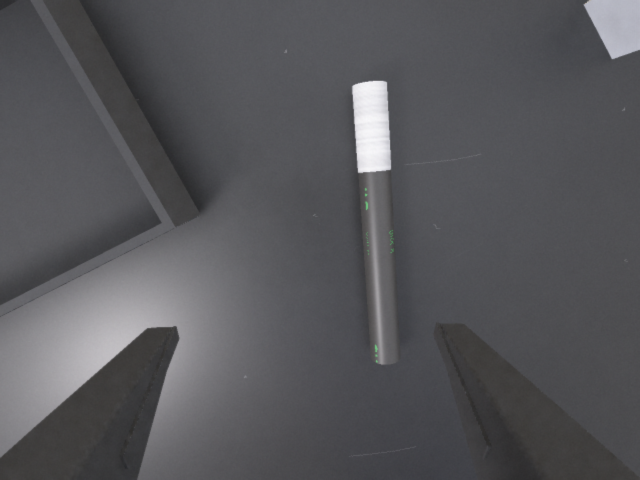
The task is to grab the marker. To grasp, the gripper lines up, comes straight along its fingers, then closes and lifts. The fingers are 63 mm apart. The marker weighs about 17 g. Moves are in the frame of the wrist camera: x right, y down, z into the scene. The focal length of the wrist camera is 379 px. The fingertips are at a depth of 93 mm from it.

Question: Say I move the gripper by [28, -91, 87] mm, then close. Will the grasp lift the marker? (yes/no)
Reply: yes

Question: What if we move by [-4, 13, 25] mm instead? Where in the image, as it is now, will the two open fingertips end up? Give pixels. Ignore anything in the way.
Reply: [196, 356] and [399, 352]

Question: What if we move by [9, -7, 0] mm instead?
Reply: [214, 302] and [469, 299]
